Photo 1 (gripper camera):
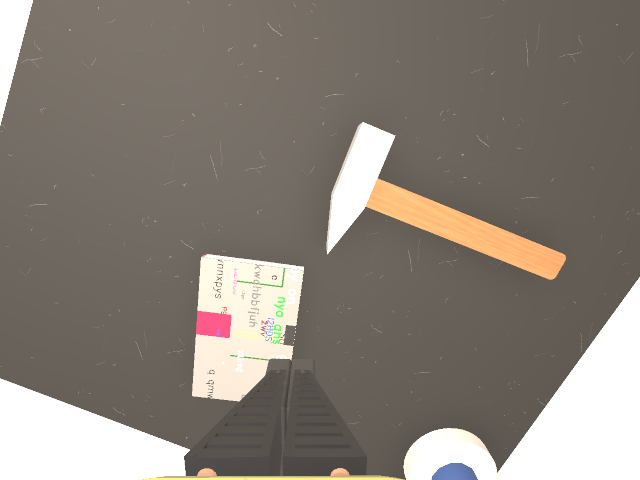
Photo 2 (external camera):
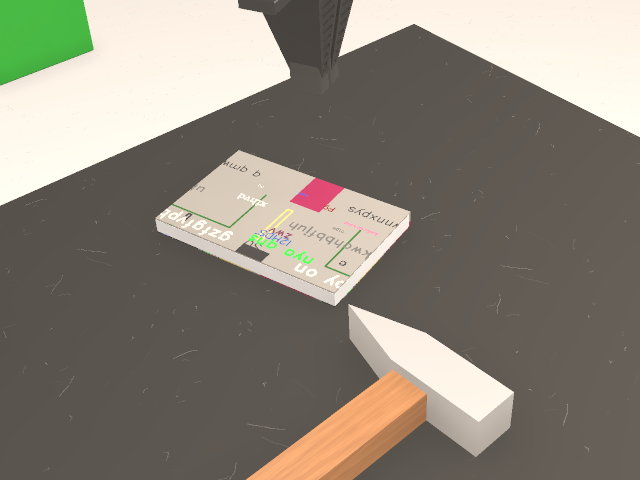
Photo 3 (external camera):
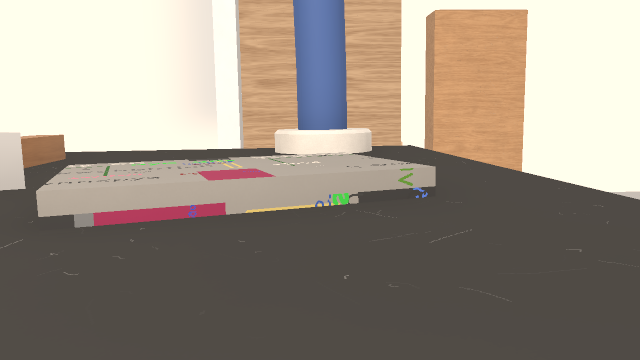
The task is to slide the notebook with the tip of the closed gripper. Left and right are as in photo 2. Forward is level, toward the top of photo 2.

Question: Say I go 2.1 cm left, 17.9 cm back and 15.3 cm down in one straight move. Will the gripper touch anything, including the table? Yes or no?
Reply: Yes
